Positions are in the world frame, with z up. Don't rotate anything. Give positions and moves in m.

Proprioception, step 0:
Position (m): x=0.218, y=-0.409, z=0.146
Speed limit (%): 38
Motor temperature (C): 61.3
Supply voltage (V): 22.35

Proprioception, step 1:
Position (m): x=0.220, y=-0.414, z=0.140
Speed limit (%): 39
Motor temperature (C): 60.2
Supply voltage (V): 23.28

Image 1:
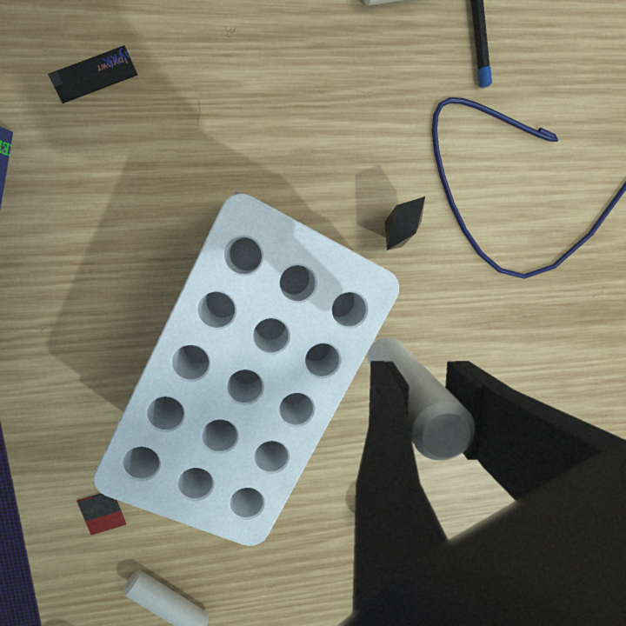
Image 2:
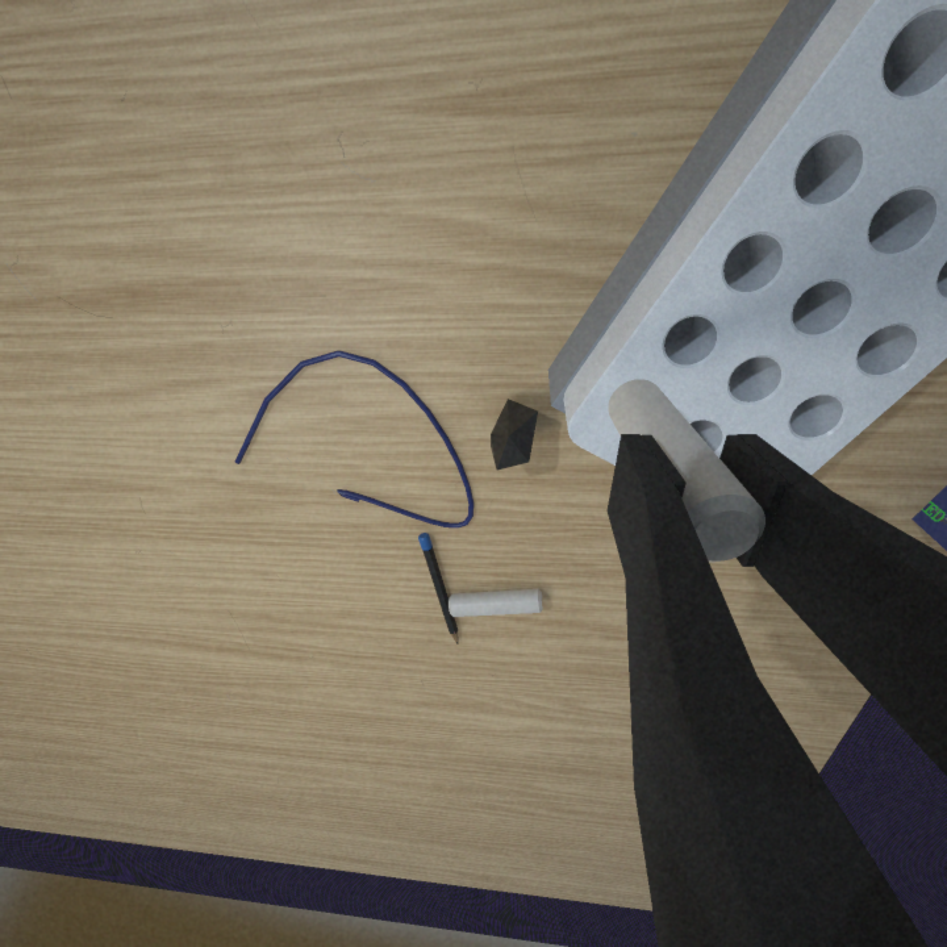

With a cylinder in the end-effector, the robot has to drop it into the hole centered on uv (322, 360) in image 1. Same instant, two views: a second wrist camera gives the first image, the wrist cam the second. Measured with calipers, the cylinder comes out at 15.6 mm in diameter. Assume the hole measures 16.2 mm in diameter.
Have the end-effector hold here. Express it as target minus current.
x=0.000, y=0.000, z=0.000
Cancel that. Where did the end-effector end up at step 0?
x=0.218, y=-0.409, z=0.146
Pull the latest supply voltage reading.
23.28 V
